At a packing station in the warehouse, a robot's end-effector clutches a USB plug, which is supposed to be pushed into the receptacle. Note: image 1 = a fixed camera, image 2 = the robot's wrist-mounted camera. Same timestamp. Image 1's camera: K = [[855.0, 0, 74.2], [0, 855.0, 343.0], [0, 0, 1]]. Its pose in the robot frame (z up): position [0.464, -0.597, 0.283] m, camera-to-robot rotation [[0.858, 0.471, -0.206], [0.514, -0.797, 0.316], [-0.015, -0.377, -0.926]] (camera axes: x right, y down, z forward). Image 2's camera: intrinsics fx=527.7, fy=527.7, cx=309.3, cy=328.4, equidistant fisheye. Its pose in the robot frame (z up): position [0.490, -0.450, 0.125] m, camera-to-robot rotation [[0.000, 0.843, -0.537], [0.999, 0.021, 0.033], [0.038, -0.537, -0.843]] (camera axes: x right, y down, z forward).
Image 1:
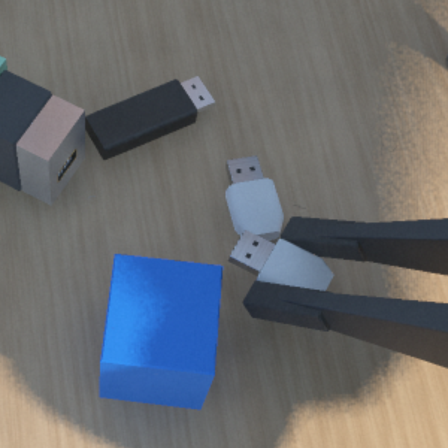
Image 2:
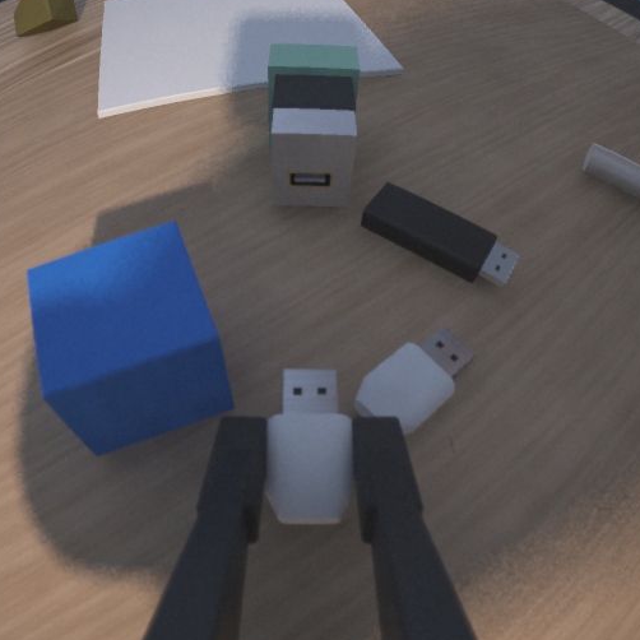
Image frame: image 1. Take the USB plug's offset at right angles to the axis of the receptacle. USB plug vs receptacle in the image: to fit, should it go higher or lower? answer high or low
low
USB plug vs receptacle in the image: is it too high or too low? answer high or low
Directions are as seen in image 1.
high
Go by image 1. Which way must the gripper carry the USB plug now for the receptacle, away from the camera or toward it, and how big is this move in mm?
Away from the camera, 3.3 mm.
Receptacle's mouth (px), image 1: (67, 165)
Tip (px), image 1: (236, 245)
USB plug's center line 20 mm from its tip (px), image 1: (288, 271)
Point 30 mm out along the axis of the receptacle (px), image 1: (137, 200)
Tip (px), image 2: (309, 372)
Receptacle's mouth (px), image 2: (310, 179)
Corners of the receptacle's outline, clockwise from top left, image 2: (290, 173), (330, 174), (329, 186), (289, 185)
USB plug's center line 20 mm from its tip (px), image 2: (309, 456)
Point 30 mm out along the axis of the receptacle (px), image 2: (310, 251)
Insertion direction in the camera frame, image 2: [0.00, -0.84, 0.54]
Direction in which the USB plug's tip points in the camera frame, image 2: [0.00, -0.85, 0.53]
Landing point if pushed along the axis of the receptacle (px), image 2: (309, 170)
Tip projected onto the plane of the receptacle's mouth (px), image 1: (66, 160)
